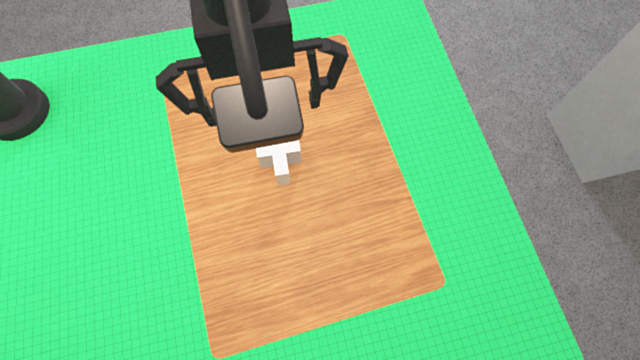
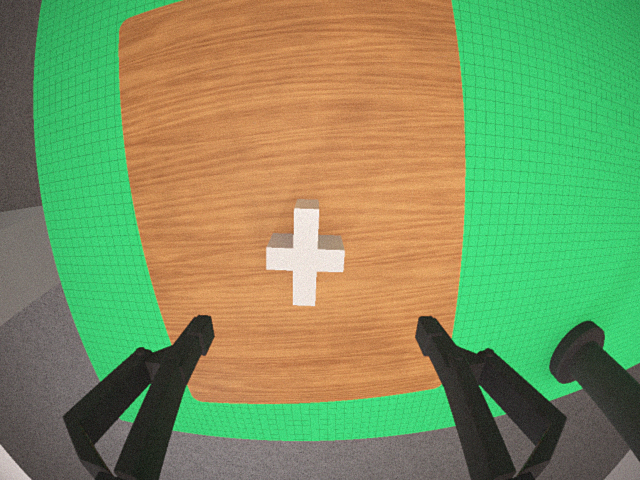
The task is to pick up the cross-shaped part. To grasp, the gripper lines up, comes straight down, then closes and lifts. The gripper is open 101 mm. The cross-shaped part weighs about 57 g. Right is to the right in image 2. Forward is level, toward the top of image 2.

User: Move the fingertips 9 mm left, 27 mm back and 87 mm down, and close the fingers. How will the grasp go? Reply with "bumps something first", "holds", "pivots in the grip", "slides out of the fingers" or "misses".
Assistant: holds
